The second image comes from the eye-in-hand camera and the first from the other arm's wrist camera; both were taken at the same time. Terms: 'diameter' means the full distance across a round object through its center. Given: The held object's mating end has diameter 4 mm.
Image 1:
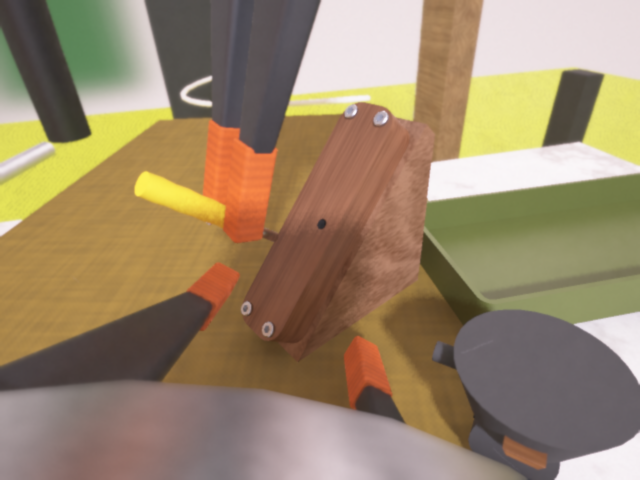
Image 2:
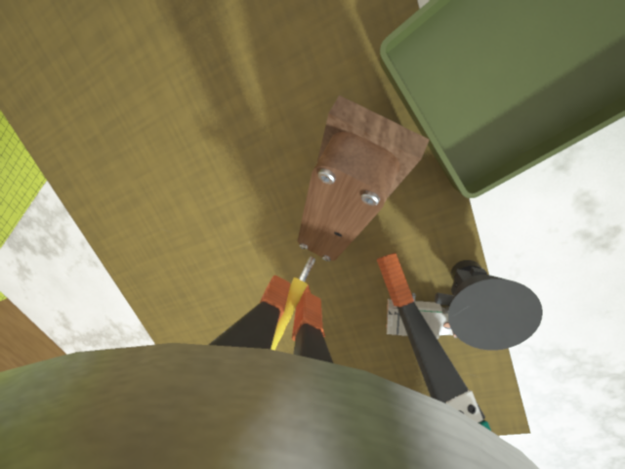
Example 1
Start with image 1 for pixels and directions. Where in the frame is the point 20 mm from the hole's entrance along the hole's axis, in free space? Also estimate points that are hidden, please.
[288, 207]
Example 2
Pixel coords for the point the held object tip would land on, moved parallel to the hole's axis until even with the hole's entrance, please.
[297, 246]
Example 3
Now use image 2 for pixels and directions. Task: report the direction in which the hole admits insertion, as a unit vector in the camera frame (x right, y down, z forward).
[0.44, -0.85, 0.30]
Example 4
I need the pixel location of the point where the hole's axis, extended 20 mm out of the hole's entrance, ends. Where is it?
[320, 270]
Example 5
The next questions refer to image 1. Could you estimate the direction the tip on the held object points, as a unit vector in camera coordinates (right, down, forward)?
[0.60, 0.27, 0.75]
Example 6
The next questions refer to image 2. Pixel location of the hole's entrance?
[338, 234]
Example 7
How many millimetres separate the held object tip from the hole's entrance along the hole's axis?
13.4 mm
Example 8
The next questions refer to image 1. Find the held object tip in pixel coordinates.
[275, 237]
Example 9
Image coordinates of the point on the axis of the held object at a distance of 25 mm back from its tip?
[223, 216]
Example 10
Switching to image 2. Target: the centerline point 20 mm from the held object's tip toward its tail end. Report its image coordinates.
[294, 293]
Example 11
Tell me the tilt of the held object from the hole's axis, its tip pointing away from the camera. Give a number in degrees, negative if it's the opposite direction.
0.0
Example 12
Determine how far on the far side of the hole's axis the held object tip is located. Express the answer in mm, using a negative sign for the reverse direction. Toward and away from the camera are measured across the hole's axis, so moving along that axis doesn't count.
+12.5
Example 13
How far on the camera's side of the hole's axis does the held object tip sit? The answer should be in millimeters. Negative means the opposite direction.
-12.5
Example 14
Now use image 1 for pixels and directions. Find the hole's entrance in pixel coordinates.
[321, 224]
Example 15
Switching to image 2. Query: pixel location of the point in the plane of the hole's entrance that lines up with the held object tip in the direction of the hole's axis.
[323, 236]
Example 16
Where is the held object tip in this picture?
[312, 258]
